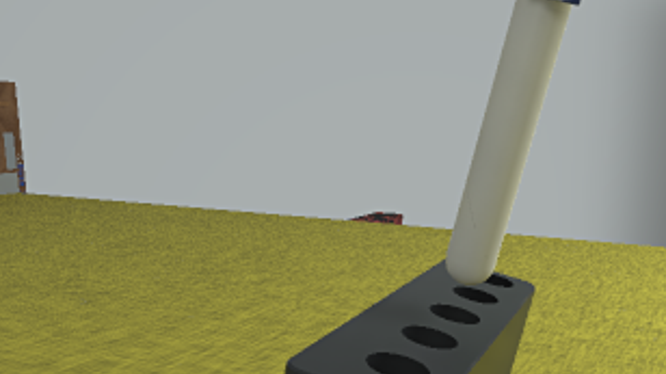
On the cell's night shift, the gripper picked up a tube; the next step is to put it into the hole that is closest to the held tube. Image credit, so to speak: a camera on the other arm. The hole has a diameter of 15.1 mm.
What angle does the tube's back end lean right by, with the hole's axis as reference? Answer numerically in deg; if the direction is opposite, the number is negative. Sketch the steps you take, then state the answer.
Tip at x=464, y=283
50 mm back along its center line: x=514, y=104
If it were straight, that would be at x=511, y=104
The difference has a component of 3.2 px right
At about 3.83 px/mm, that's 3.2 / 3.83 = 0.8 mm
Its back end leans asin(0.8 / 50) = 1° that way, so its tip points left
Final answer: 1
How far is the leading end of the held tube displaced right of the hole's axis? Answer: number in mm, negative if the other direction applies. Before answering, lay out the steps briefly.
Tip at x=464, y=283, hole at x=455, y=314
Gap along the axis ≈ 10.0 mm
Pushed straight in, it lands at x=455, y=316
Its miss has a component of 0.9 px right
Scale that way ≈ 3.5 px/mm
Offset = 0.9 / 3.5 = 0.3 mm
Final answer: 0.3
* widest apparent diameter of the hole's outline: 52 px
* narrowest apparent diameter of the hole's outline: 15 px
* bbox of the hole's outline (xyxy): [429, 304, 480, 324]
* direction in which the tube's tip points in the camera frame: [-0.25, 0.91, 0.32]
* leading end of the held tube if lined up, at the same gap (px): x=463, y=281
